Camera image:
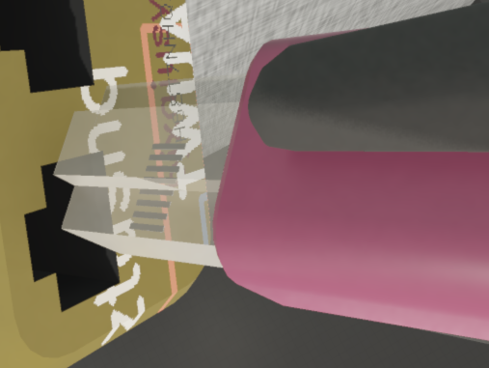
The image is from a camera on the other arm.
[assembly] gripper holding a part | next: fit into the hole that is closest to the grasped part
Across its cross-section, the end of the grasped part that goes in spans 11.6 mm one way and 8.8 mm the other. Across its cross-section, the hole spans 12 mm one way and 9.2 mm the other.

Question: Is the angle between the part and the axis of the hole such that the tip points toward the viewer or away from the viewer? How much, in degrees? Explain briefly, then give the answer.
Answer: If it were straight, the part would be seen about 46° from end-on
It's seen about 45° from end-on
Its tail end leans 46 - 45 = 1° toward the viewer, so its tip points away from the viewer
=> away, 1 deg
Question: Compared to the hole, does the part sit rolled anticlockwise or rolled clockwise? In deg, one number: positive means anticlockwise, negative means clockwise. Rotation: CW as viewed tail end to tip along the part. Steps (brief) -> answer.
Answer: Across its tip, its midline runs from [89, 241] to [131, 104]
Matched to the hole, that would run from [120, 241] to [102, 97]
So it's rolled about 33° clockwise
=> -33
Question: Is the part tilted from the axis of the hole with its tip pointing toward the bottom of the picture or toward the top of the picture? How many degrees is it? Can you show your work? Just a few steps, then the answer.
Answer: Tip at [111, 170]
20 mm back along its center line: [350, 176]
If it were straight, that would be at [352, 172]
The difference has a component of 4.0 px toward the bottom of the picture
At about 16.69 px/mm, that's 4.0 / 16.69 = 0.2 mm
Its tail end leans asin(0.2 / 20) = 1° that way, so its tip points toward the top of the picture
=> up, 1 deg
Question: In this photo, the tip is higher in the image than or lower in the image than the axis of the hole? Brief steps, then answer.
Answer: Tip at [111, 170], hole at [83, 228]
Gap along the axis ≈ 3.9 mm
Pushed straight in, it lands at [77, 170]
Its miss has a component of 57.9 px toward the top of the picture
Scale that way ≈ 12.09 px/mm
Offset = 57.9 / 12.09 = 4.8 mm
=> higher
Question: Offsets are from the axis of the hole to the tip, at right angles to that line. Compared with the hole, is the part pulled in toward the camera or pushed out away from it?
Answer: Pulled in
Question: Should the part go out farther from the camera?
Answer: Yes
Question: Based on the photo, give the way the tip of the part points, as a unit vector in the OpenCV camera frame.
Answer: [-0.80, 0.01, 0.60]
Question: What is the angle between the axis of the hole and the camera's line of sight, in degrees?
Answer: 44 deg
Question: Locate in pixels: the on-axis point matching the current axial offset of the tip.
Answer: [117, 231]
